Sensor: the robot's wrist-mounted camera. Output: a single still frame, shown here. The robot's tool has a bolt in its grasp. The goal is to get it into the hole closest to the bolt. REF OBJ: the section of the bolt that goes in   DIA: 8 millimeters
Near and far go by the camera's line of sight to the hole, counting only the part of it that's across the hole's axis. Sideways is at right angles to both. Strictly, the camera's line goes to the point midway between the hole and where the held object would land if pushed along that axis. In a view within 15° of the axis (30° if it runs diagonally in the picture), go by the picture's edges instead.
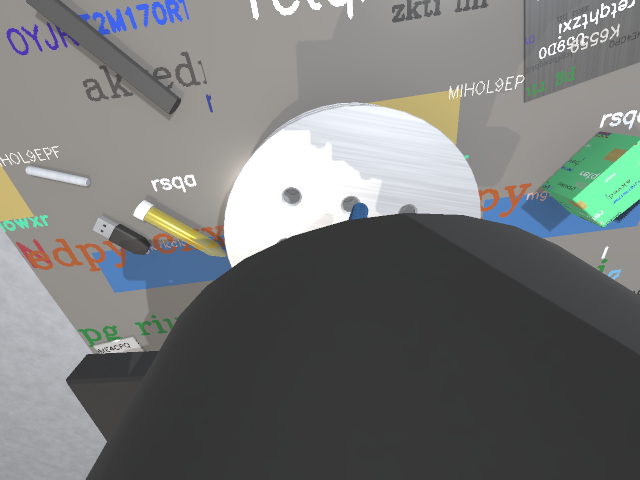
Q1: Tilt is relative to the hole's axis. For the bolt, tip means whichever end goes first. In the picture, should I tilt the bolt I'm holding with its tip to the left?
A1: Yes
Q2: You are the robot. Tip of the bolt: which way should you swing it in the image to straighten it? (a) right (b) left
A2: b
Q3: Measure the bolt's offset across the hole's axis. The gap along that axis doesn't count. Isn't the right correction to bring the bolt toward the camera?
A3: No
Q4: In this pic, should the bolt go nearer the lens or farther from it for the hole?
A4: Farther
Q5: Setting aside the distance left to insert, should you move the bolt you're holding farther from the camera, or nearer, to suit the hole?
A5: Farther
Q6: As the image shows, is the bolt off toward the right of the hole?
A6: Yes
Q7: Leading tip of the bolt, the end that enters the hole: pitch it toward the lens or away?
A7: Toward the lens
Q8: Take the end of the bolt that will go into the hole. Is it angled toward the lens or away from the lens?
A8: Away from the lens
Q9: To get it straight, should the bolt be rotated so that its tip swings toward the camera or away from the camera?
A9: Toward the camera
